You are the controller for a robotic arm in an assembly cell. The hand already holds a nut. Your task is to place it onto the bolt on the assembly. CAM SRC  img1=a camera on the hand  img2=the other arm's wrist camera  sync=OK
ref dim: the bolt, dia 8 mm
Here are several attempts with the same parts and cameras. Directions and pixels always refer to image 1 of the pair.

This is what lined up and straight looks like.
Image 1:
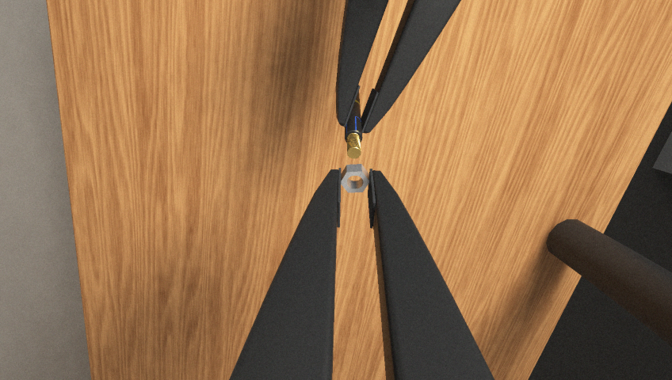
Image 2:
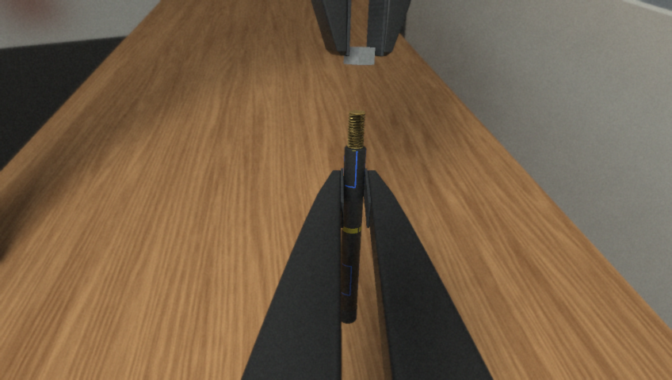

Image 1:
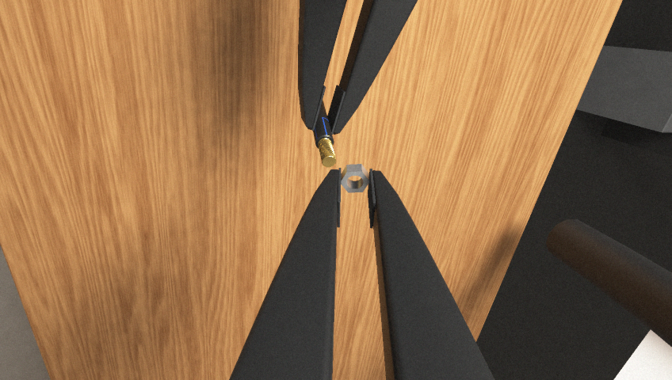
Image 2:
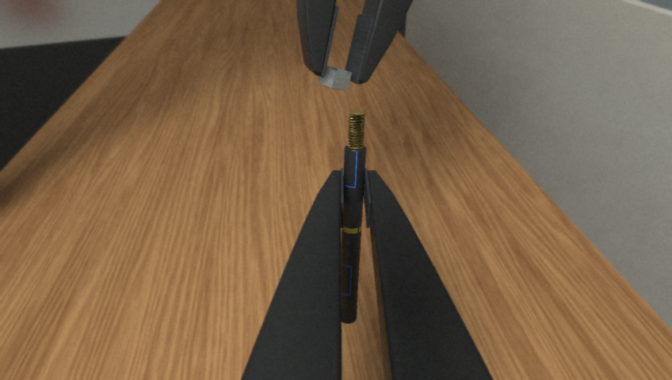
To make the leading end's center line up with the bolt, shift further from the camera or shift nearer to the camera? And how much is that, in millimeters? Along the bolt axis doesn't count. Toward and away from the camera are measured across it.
Nearer, 2.6 mm
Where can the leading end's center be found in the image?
[354, 174]
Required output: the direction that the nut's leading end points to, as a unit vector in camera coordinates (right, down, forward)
[0.02, -0.62, 0.78]
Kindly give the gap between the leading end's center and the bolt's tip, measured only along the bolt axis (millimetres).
11.4 mm

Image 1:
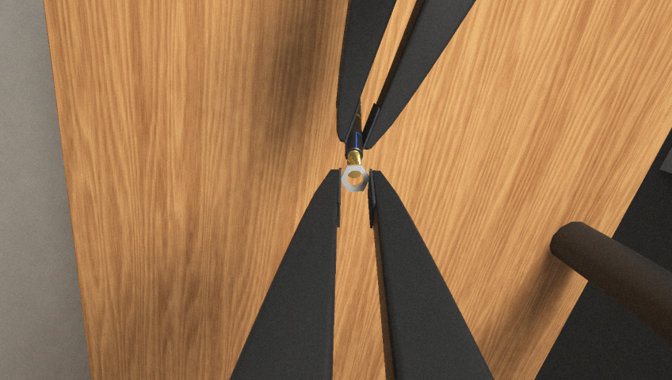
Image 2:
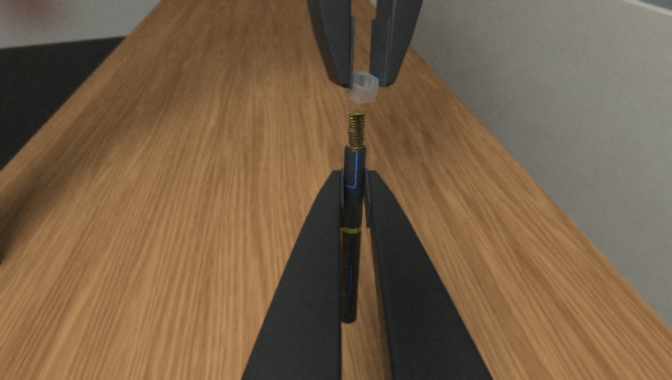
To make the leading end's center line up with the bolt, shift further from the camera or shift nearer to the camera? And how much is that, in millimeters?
Further, 3.1 mm
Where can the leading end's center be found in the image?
[354, 177]
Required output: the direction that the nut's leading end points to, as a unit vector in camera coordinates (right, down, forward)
[-0.01, -0.17, 0.98]
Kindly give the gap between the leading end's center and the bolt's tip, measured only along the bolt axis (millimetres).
8.1 mm

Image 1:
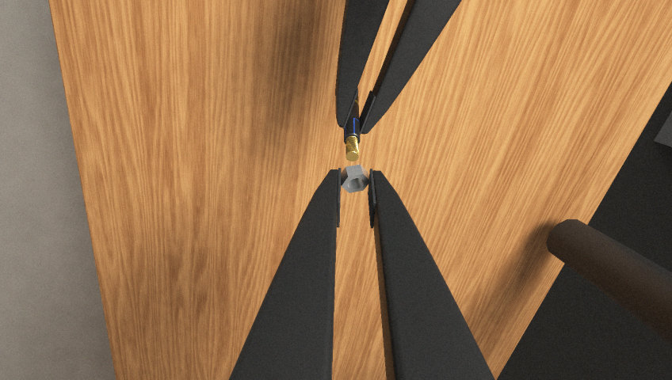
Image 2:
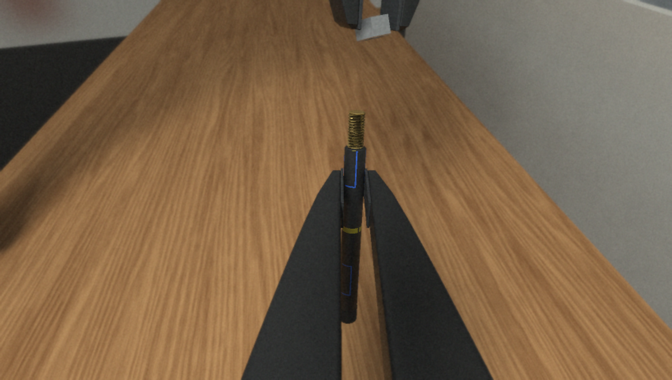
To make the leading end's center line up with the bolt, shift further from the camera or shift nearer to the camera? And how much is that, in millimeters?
Further, 12.8 mm
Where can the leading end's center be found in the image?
[353, 173]
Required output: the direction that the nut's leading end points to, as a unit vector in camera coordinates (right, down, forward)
[-0.18, -0.77, 0.62]
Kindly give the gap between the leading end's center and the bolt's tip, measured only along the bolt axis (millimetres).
30.5 mm

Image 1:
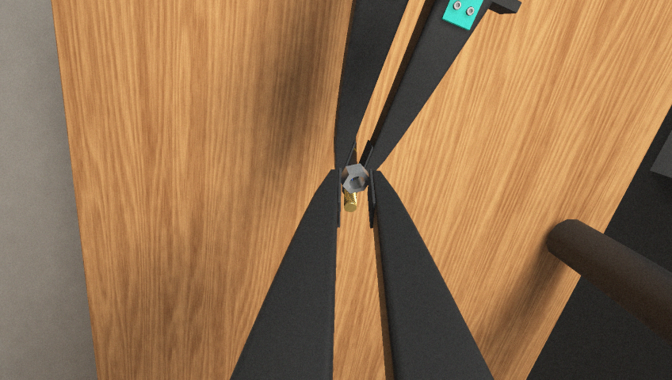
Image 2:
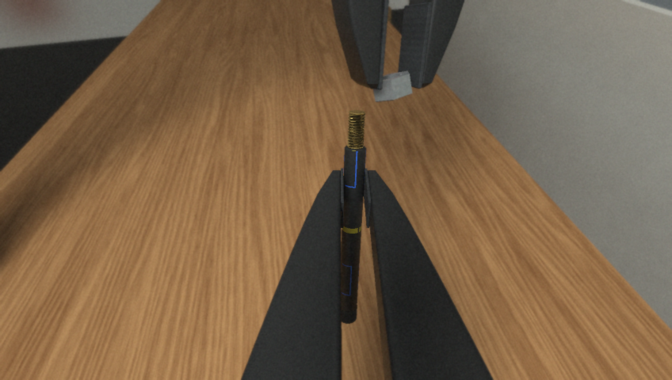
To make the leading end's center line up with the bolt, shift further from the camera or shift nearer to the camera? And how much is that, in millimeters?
Further, 33.4 mm
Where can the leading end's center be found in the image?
[353, 174]
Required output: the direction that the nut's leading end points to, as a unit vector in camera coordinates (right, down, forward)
[-0.23, -0.67, 0.70]
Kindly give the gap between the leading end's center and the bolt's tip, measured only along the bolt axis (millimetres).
11.8 mm

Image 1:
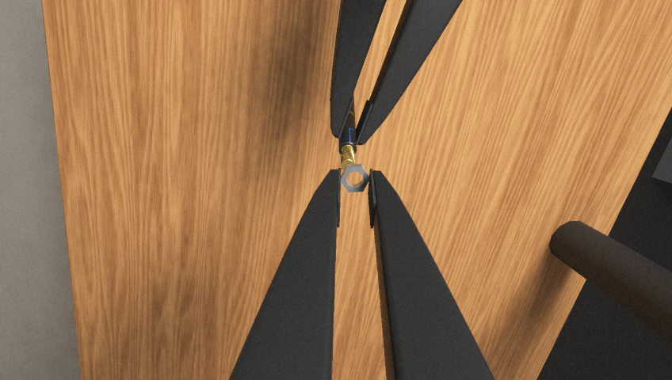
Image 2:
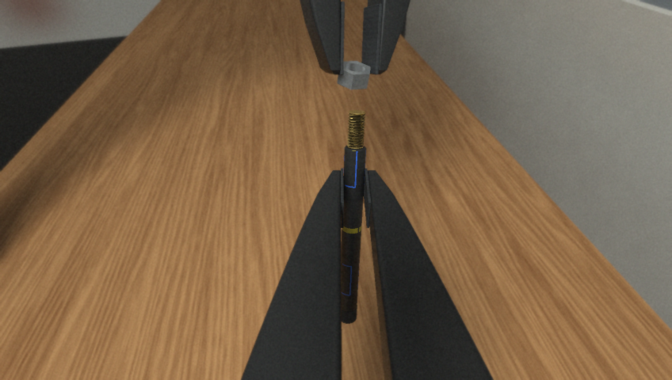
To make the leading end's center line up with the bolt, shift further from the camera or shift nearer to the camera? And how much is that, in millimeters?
Further, 1.7 mm
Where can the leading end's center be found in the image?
[354, 176]
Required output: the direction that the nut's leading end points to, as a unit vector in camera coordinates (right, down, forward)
[0.01, -0.30, 0.95]
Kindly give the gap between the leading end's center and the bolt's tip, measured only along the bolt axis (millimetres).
12.8 mm
